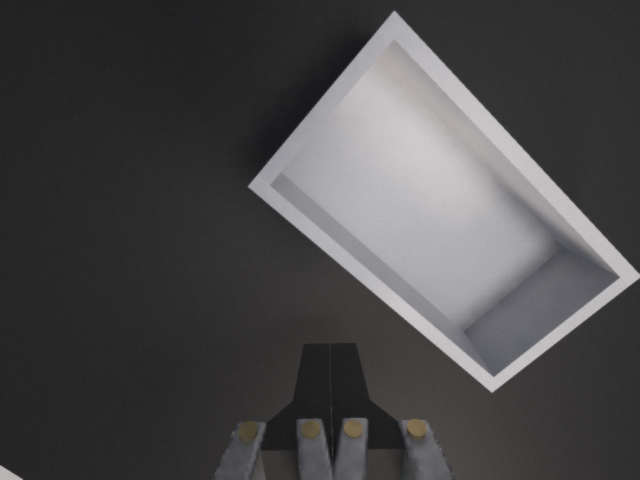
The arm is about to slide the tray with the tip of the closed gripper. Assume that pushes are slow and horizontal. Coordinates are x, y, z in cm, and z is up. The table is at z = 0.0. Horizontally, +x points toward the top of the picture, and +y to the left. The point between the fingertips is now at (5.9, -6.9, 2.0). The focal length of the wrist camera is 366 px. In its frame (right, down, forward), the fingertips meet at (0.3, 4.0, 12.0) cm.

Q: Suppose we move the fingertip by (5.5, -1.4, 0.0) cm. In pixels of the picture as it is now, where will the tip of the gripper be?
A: (382, 195)

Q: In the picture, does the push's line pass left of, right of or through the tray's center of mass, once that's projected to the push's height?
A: Left of it

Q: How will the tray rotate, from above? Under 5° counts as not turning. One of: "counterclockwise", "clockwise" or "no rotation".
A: clockwise
